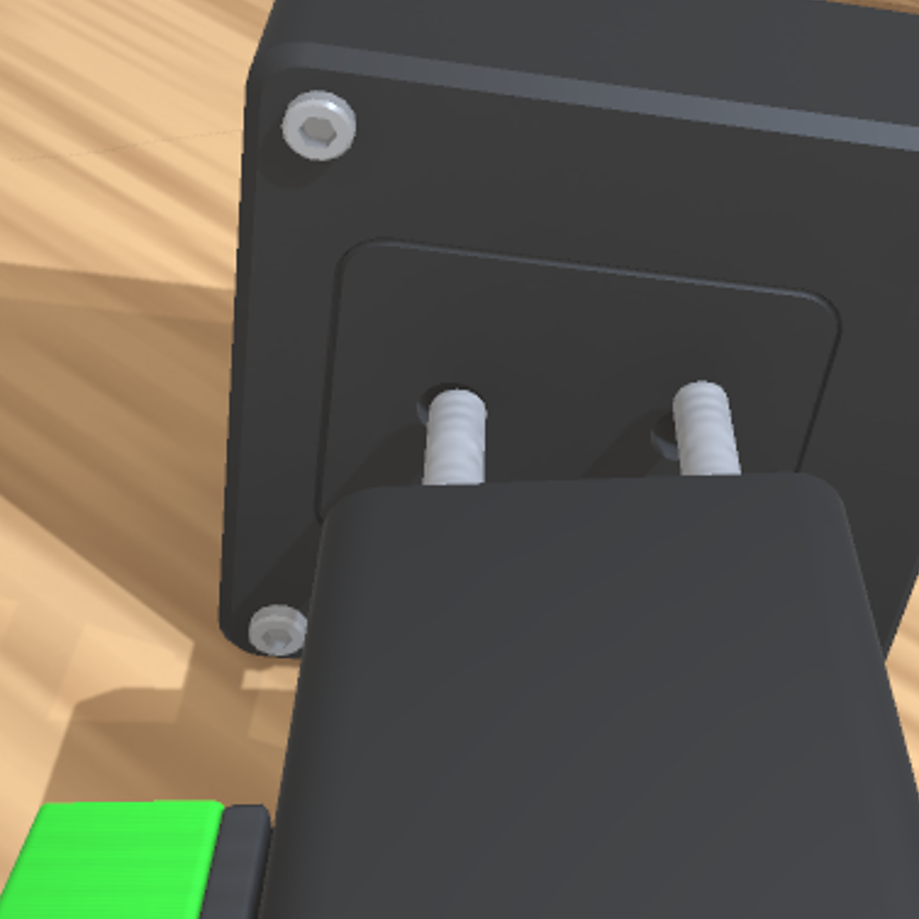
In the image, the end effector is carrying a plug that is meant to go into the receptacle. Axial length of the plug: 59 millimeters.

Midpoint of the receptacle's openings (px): (569, 422)
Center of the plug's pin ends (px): (579, 404)
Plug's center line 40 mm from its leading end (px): (599, 836)
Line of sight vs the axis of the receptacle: 41°
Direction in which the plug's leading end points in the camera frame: [-0.07, -0.49, 0.87]
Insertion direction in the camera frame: [-0.04, -0.54, 0.84]
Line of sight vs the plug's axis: 37°
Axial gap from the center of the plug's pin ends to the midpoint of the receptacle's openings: 2.0 mm
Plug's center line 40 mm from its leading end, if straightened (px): (581, 860)
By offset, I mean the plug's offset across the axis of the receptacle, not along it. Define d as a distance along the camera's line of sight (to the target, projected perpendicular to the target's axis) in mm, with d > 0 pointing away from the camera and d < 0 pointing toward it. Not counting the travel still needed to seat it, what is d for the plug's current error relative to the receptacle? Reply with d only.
-3.7
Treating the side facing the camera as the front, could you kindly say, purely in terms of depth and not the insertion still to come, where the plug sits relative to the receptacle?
In front of it
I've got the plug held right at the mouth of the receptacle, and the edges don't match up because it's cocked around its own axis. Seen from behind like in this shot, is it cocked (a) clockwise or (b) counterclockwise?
b
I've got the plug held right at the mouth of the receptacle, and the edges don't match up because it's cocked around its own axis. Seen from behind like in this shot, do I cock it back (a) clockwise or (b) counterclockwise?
a
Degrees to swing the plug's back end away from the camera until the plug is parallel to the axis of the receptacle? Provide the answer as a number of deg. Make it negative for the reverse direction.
3
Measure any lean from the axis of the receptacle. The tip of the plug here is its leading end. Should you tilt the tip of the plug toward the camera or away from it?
toward
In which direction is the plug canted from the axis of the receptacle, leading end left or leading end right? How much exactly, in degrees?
Left, 1°
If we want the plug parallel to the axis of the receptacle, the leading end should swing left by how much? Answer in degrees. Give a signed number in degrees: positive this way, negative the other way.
-1
